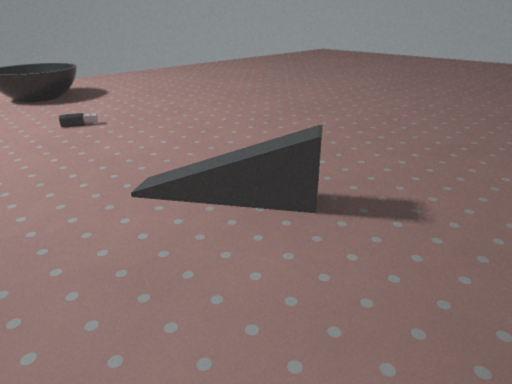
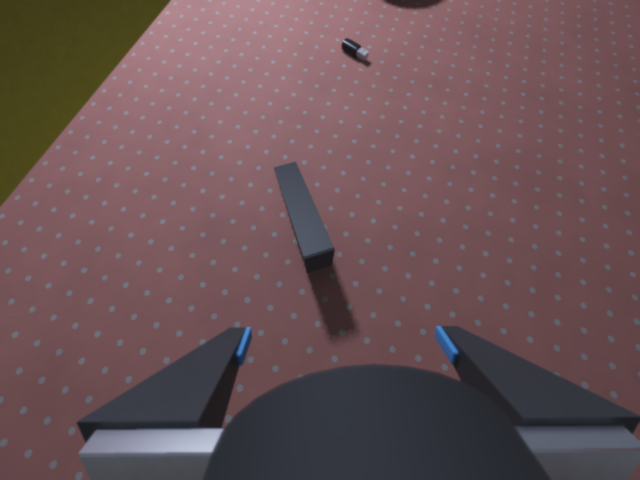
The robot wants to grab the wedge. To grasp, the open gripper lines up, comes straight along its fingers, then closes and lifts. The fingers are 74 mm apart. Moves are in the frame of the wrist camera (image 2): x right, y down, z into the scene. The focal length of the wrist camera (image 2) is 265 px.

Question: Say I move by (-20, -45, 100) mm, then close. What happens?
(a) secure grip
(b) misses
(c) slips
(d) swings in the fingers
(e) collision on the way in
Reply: a

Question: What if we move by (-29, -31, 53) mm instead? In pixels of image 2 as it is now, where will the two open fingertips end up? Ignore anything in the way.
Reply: (225, 250) and (348, 250)

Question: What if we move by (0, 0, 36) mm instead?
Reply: (268, 308) and (406, 308)

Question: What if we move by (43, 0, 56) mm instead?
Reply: (344, 300) and (464, 299)

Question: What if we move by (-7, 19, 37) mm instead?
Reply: (256, 343) and (392, 342)

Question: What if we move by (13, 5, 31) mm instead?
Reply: (291, 321) and (433, 320)

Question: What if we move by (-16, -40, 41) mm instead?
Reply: (241, 234) and (374, 233)

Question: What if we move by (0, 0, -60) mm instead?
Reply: (164, 449) and (580, 445)

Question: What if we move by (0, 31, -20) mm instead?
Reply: (235, 447) and (461, 445)
